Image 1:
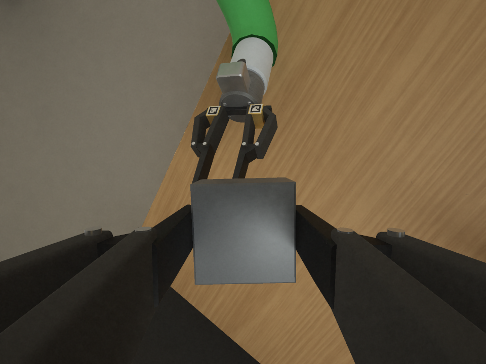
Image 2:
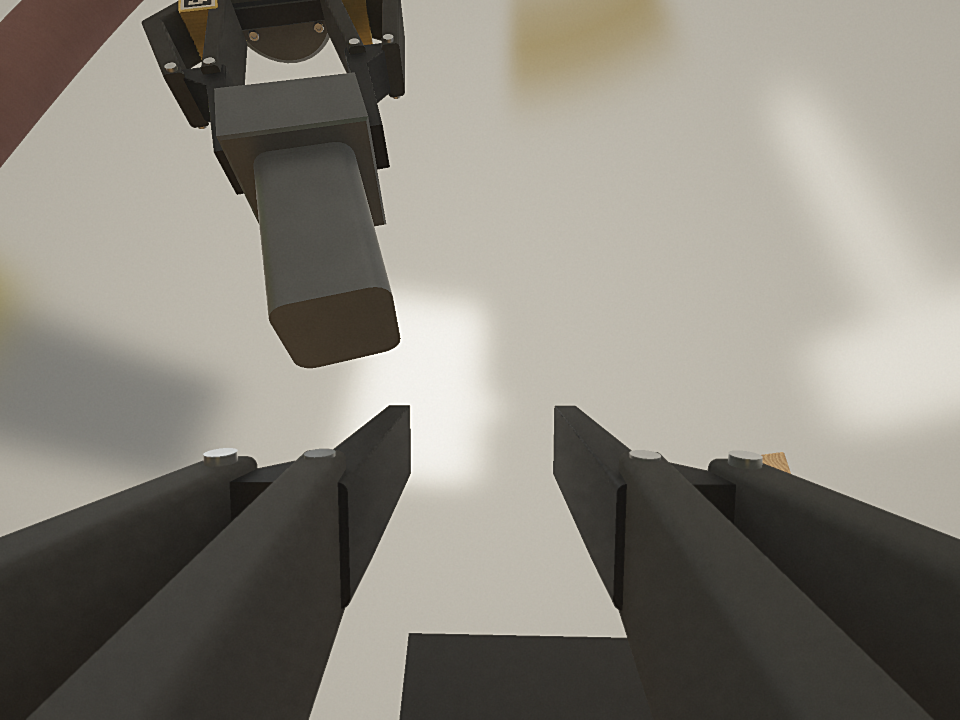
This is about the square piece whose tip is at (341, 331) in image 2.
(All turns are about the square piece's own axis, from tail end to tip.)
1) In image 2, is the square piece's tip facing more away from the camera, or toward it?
toward
